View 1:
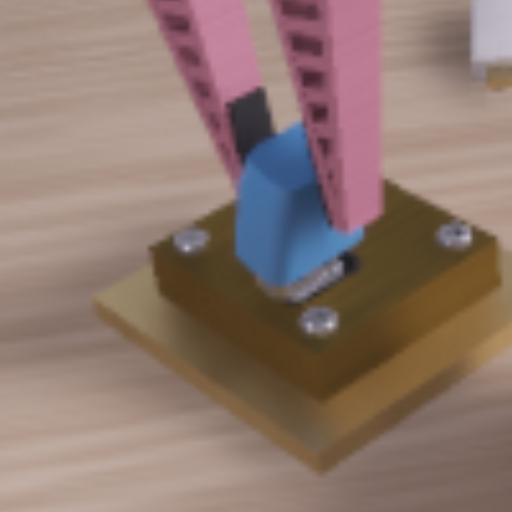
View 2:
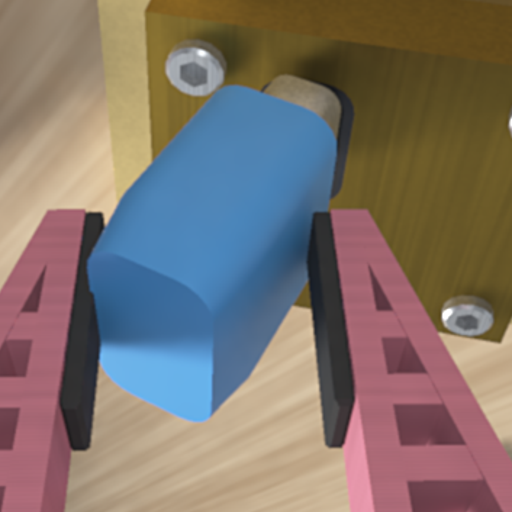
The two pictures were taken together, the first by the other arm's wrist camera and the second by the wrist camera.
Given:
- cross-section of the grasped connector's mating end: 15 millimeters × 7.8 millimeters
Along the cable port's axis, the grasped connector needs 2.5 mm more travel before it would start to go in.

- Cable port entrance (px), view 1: x=312, y=274
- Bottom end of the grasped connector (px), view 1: x=296, y=271
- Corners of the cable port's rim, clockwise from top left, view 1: x=264, y=285, x=330, y=245, x=361, y=263, x=294, y=304
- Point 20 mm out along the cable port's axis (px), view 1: x=300, y=178
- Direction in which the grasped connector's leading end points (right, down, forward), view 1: [-0.11, 0.67, 0.74]
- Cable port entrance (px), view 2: x=300, y=144
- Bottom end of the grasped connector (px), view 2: x=301, y=137
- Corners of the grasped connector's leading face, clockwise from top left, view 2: x=272, y=67, x=344, y=91, x=327, y=201, x=264, y=177
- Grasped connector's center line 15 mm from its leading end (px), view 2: x=235, y=227
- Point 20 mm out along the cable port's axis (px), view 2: x=269, y=285
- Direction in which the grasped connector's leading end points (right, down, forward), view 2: [0.46, -0.59, 0.66]
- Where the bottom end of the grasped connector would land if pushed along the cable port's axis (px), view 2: x=304, y=122
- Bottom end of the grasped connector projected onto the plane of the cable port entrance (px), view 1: x=298, y=282

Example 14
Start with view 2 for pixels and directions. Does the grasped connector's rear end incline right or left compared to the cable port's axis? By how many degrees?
16 degrees left

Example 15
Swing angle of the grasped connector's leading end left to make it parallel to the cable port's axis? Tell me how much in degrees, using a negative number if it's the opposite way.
+16

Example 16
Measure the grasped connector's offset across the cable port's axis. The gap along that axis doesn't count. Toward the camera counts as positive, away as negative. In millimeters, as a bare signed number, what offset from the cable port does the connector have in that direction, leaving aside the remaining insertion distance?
3.2

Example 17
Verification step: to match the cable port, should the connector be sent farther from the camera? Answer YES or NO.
YES

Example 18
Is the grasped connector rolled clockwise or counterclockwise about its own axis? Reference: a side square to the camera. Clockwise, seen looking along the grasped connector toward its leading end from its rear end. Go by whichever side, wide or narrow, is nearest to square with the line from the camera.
Counterclockwise

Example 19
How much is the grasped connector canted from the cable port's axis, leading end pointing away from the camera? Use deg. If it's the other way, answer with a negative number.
0
